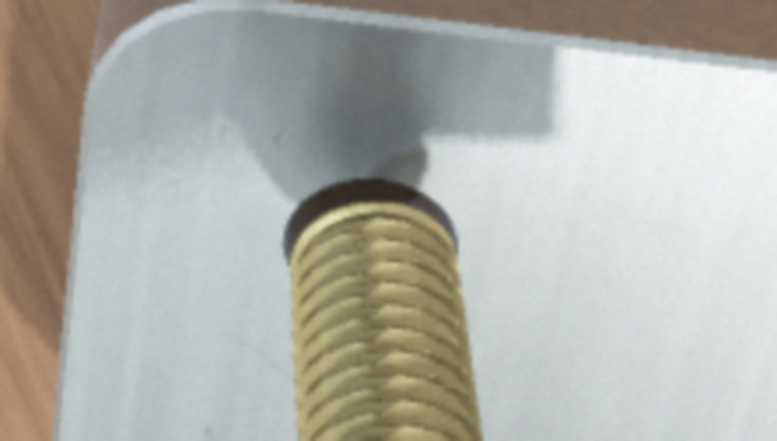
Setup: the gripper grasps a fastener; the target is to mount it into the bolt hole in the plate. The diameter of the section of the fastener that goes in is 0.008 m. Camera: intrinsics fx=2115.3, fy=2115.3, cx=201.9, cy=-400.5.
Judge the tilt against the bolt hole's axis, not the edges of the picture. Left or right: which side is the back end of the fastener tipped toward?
Right

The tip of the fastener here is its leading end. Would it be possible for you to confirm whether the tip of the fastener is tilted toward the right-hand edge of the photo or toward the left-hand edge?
It is tilted toward the left-hand edge.

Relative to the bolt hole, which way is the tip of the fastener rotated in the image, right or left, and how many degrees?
Left, 3 degrees

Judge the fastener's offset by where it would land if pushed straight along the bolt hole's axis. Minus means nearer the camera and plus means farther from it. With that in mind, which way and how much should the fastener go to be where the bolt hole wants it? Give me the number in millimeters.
+3 mm
